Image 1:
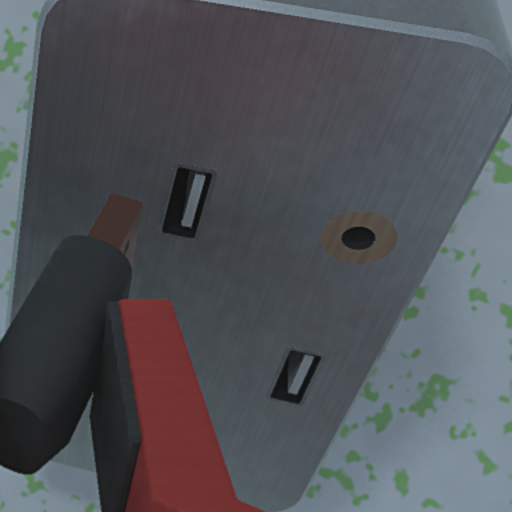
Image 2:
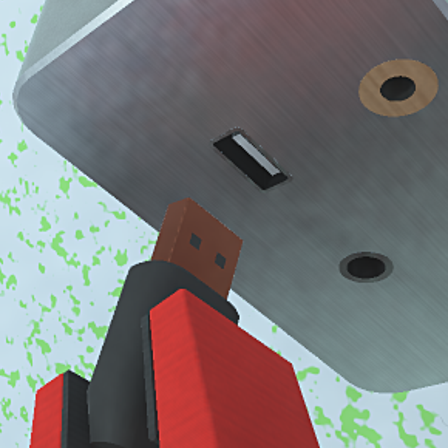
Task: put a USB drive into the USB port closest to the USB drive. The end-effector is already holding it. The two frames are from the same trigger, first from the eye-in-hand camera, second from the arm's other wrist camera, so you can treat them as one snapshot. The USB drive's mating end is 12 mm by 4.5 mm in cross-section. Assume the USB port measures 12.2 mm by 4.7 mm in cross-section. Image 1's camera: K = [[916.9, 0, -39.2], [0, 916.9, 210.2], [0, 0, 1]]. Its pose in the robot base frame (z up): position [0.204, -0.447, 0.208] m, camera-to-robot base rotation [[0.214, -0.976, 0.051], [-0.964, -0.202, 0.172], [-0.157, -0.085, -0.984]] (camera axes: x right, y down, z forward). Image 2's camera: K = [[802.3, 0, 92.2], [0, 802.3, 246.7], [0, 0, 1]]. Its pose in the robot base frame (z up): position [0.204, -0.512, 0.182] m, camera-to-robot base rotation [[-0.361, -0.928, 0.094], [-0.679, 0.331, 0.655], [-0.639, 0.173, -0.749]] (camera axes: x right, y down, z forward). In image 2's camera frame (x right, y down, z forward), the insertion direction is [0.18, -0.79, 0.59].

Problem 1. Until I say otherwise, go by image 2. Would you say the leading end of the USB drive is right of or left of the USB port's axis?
Left

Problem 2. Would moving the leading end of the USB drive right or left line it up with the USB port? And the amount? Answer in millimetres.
5 mm right
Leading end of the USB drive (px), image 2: (206, 221)

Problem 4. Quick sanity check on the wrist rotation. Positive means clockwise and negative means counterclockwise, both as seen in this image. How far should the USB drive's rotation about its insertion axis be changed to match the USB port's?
2°
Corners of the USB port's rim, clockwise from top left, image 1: (177, 166), (213, 173), (194, 238), (161, 232)

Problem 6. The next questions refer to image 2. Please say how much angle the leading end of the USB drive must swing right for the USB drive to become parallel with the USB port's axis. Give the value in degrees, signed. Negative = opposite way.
-8

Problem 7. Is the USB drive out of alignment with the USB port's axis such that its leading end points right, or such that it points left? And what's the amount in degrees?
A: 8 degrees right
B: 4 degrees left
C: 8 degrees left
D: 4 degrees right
A
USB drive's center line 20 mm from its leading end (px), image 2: (170, 342)
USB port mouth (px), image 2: (251, 161)
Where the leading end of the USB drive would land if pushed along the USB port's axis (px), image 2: (211, 184)
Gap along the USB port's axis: 7 mm
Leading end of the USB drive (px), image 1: (121, 230)
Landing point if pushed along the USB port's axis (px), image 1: (129, 195)

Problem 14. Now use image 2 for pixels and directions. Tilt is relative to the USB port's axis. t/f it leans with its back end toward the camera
false

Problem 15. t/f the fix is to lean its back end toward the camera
true

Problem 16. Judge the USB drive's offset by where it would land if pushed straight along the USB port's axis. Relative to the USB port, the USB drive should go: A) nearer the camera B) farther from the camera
A
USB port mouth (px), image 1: (186, 203)
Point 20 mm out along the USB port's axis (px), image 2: (240, 272)
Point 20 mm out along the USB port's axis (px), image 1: (172, 307)

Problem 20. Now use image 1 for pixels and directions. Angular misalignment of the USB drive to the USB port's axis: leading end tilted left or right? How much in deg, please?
11 degrees right
